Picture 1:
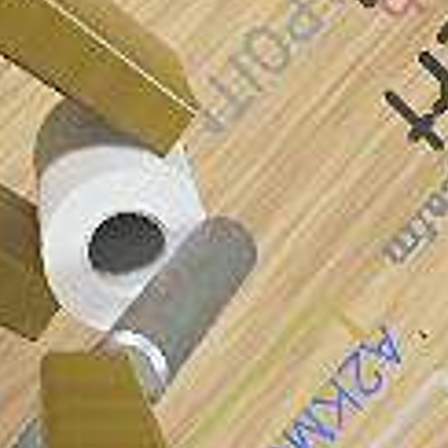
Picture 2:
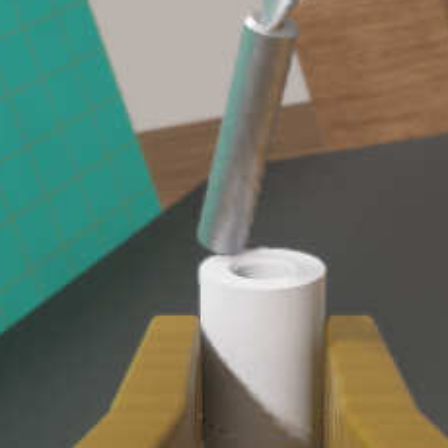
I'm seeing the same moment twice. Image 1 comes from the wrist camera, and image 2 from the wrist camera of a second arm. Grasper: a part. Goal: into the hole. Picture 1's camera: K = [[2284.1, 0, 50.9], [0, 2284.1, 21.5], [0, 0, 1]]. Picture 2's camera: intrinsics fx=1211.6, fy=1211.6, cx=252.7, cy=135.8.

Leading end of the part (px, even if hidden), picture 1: (223, 249)
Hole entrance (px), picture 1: (128, 252)
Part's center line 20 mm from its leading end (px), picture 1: (152, 340)
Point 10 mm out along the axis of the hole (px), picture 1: (137, 296)
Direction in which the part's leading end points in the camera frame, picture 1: [0.31, -0.21, 0.93]
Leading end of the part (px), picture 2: (221, 243)
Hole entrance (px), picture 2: (262, 268)
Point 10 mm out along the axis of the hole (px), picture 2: (262, 173)
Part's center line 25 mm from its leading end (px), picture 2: (270, 33)
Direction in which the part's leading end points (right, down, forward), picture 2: [-0.20, 0.86, 0.47]
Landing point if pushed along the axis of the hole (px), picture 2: (221, 251)
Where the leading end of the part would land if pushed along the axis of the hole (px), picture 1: (222, 245)
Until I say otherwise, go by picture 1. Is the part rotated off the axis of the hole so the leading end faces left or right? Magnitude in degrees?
Right, 19.5°
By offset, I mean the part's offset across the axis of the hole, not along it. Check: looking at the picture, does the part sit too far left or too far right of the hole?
Too far right
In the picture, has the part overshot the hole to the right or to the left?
It has overshot to the right.
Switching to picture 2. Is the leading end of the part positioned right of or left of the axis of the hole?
Left
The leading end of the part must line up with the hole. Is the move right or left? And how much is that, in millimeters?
Right, 4.4 mm
